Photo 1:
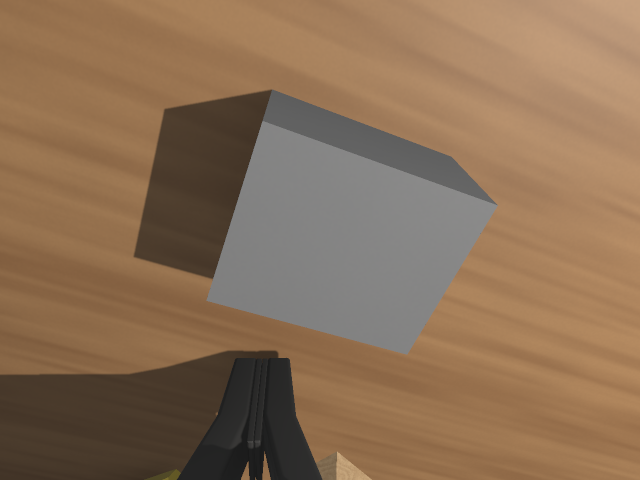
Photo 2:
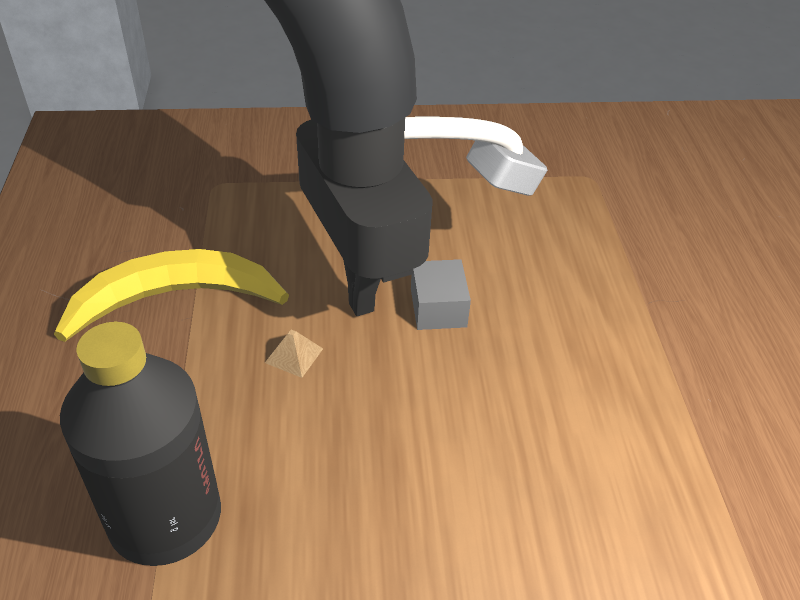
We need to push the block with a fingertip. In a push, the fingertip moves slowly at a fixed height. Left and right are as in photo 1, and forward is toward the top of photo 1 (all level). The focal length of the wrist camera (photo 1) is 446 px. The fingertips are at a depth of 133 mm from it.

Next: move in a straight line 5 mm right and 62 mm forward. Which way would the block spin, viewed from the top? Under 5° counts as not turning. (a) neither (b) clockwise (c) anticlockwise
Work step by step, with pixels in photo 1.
The push goes from (263, 377) to (267, 179).
In photo 1, it goes mostly up.
The center of mass is at (339, 222). Projected to the push's height, it's at (336, 204).
The push's line passes left of the center of mass.
Pushing up, left of the center of mass, turns it clockwise.
Answer: b

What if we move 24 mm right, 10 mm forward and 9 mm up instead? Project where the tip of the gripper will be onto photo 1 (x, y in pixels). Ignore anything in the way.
(348, 370)

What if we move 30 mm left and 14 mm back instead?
(168, 413)
